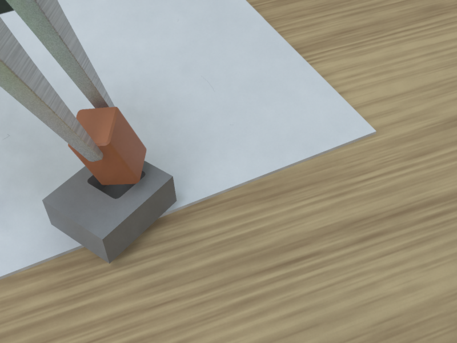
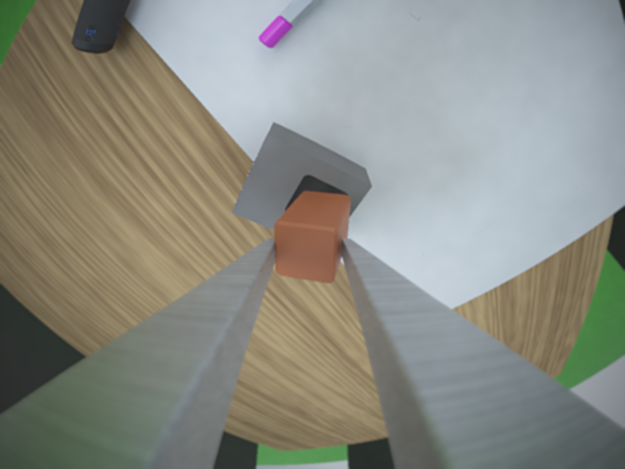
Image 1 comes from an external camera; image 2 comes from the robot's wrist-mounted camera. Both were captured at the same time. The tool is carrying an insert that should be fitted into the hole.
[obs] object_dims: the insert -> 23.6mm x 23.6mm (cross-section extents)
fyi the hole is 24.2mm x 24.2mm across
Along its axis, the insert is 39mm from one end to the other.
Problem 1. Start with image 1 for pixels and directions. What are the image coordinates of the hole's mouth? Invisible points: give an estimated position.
(116, 177)
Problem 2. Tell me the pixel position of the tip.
(124, 166)
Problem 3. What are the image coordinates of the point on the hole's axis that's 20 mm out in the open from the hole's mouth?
(109, 151)
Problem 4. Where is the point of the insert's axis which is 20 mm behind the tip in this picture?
(108, 146)
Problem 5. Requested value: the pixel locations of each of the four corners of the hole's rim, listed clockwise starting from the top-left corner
(85, 181), (116, 156), (147, 173), (116, 200)
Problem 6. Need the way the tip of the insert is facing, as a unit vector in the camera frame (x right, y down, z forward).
[0.28, 0.52, 0.81]
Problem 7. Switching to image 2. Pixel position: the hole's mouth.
(316, 203)
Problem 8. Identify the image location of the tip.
(325, 215)
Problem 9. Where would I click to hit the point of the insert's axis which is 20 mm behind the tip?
(315, 232)
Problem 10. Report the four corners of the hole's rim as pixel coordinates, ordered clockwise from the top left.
(305, 172), (350, 194), (325, 230), (283, 211)
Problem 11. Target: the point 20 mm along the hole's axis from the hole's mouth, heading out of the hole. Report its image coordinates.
(316, 227)
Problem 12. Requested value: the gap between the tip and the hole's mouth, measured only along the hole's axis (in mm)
4.6
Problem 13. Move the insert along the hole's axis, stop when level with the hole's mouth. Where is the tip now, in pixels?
(324, 210)
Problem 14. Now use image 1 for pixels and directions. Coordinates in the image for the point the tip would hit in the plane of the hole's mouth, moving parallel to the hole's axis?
(125, 172)
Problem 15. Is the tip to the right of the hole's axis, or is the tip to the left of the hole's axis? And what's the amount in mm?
5.6 mm right
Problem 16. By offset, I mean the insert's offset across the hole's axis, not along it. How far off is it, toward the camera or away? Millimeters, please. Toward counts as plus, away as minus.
-2.1 mm
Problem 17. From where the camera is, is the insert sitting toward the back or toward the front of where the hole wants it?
back
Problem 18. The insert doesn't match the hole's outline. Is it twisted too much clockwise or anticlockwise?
anticlockwise
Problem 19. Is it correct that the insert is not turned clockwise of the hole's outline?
Yes
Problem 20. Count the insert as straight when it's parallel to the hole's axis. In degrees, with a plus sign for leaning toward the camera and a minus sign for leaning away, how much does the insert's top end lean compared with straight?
+7°
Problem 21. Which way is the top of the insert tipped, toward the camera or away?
toward
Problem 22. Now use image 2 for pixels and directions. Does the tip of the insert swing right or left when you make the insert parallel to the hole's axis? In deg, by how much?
13° left
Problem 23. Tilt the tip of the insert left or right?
Left
